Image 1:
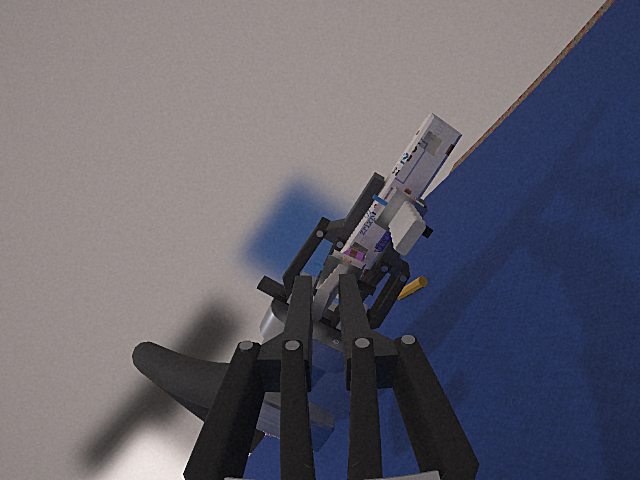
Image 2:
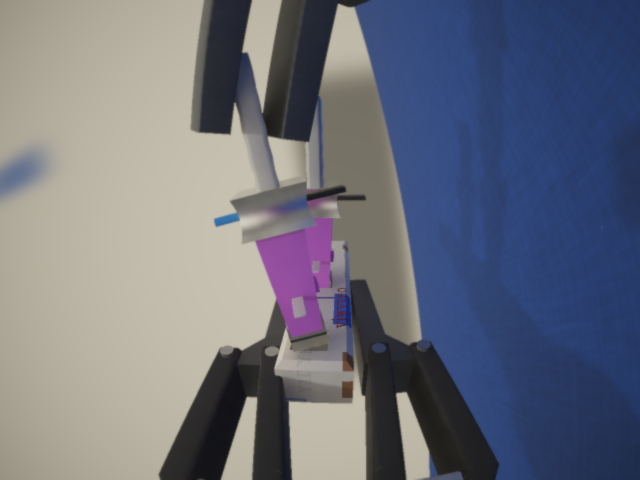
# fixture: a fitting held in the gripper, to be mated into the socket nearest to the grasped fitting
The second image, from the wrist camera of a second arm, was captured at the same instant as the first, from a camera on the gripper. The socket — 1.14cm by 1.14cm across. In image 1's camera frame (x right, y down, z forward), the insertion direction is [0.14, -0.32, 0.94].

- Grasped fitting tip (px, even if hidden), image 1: [356, 256]
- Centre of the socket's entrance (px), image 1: [357, 253]
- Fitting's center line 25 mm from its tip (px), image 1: [347, 267]
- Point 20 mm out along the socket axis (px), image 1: [356, 265]
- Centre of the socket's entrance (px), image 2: [310, 339]
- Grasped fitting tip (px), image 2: [309, 338]
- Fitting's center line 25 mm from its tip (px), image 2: [288, 264]
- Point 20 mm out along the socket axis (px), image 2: [307, 282]
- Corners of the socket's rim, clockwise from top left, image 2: [294, 329], [329, 329], [327, 351], [289, 350]
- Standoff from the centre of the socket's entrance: 2 mm
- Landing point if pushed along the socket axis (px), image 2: [309, 342]
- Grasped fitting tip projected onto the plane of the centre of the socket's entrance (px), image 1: [356, 255]

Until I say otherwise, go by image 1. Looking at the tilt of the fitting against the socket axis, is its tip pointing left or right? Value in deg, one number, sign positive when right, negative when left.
+9.3

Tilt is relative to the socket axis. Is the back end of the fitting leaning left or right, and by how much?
Left, 9.3°

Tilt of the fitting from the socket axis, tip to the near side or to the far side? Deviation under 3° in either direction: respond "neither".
Far side

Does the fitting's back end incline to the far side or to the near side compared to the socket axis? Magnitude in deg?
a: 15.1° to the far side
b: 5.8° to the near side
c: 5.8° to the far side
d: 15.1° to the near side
b

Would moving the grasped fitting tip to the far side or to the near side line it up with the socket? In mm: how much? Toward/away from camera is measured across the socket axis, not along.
2 mm to the near side

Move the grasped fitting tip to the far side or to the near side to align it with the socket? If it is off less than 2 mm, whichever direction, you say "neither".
neither

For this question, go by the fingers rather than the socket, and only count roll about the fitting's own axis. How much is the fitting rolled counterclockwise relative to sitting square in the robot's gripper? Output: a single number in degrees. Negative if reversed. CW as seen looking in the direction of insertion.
-22.3

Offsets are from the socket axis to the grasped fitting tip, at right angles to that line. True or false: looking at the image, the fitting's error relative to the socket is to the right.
False

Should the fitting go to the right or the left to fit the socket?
It should go to the right.

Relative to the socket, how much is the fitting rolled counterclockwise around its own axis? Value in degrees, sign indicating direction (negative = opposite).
+12.2
